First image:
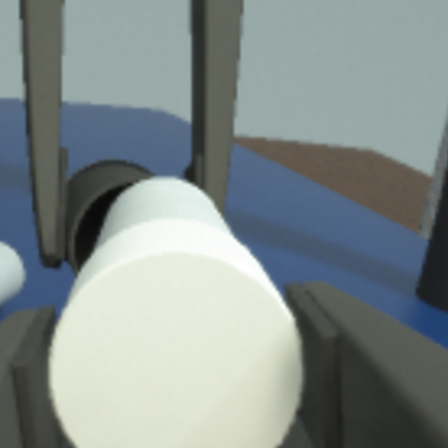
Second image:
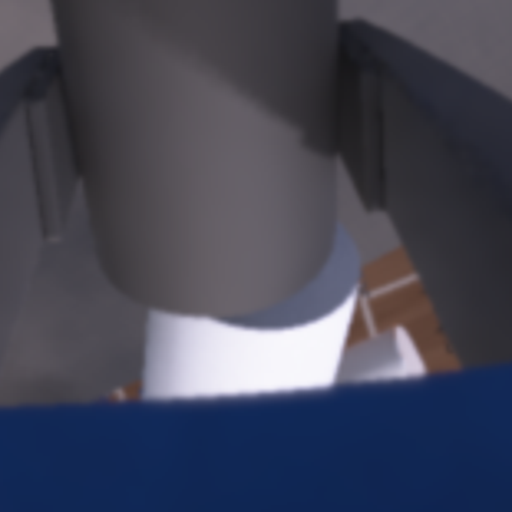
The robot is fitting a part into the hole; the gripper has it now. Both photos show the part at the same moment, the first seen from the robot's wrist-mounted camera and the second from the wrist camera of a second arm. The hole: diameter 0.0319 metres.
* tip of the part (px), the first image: (163, 238)
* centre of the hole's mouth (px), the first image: (138, 246)
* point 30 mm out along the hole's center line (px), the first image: (156, 266)
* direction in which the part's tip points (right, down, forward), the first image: [0.07, -0.28, 0.96]
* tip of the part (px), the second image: (257, 254)
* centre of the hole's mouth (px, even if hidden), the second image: (214, 232)
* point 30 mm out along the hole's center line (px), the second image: (225, 369)
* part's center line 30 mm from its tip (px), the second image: (235, 387)
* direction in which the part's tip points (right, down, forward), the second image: [0.04, -0.82, -0.57]
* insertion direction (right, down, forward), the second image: [-0.11, -0.82, -0.56]
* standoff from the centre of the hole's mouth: 2.4 mm
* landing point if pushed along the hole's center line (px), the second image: (257, 242)
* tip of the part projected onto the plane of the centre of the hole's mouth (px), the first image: (161, 236)
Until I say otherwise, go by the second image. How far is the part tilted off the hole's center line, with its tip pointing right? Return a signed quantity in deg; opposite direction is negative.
9
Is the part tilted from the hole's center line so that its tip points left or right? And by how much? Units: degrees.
right, 9°
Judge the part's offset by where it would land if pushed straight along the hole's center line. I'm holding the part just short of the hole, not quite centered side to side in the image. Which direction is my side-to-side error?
Rightward.
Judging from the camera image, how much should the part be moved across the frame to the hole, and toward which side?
5.9 mm toward the left
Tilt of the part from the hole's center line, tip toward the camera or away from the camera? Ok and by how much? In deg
toward, 1°
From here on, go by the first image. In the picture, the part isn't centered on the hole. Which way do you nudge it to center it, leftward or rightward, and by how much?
Leftward, 6.0 mm
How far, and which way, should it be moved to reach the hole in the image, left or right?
6.0 mm left
